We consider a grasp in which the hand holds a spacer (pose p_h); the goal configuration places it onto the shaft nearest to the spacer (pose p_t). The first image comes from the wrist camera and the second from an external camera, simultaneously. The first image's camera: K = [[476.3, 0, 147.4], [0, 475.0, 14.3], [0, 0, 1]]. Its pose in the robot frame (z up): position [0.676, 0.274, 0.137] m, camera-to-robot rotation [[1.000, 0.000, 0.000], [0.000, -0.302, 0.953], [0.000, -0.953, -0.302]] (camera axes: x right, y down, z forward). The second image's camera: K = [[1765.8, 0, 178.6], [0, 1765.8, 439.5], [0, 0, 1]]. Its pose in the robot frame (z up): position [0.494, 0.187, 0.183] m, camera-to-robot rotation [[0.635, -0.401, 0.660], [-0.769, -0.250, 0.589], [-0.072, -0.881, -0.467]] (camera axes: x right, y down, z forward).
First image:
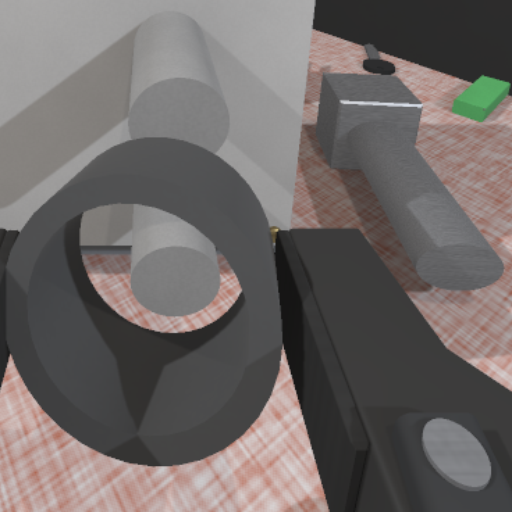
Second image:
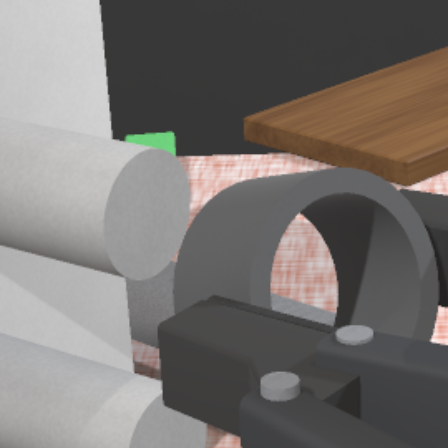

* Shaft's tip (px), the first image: (178, 123)
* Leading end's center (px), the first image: (161, 245)
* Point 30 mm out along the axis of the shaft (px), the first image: (192, 236)
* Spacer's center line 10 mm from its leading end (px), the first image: (148, 280)
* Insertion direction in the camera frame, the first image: [0.00, -0.30, 0.95]
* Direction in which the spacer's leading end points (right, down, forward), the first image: [0.21, 0.01, 0.98]
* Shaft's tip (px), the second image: (148, 214)
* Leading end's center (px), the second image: (267, 293)
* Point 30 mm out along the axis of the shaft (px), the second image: (308, 251)
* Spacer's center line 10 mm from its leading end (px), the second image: (310, 291)
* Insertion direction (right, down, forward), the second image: [-0.77, -0.25, 0.59]
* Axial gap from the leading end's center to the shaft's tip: 25.4 mm
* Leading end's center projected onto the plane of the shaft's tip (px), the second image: (133, 260)
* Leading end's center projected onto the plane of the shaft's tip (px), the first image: (158, 149)
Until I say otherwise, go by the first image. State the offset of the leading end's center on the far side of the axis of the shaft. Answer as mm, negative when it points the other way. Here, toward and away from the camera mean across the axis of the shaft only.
5.6
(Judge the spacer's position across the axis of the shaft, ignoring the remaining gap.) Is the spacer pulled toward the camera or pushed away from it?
pushed
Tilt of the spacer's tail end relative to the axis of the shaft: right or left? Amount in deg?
11° left
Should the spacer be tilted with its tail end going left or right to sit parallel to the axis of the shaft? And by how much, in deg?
11° right
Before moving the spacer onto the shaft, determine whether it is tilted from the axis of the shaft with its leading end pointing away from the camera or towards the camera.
Away
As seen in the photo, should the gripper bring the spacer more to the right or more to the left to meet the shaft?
It should bring it more to the right.
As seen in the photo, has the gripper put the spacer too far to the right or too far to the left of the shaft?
It has put it too far to the left.
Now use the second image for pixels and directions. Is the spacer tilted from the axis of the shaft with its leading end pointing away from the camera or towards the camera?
Away
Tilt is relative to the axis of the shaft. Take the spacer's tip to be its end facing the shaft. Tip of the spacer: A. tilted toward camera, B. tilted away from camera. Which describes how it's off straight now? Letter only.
B
